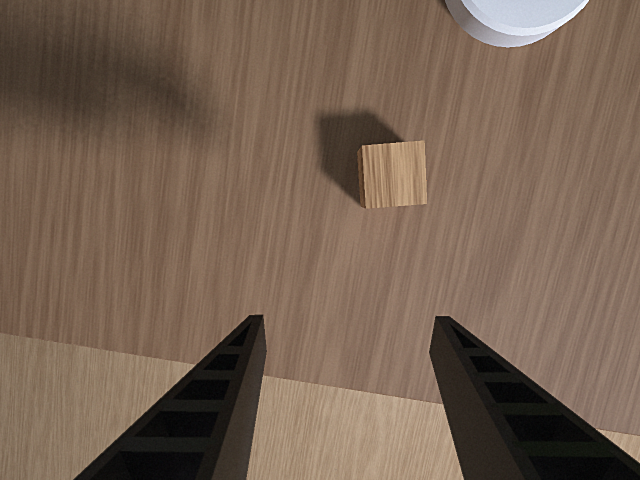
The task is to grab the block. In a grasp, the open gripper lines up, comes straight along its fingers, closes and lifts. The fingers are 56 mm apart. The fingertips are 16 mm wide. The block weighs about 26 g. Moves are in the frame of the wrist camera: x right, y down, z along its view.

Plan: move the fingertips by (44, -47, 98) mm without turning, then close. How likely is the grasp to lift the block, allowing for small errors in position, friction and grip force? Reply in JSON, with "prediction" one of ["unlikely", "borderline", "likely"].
{"prediction": "unlikely"}
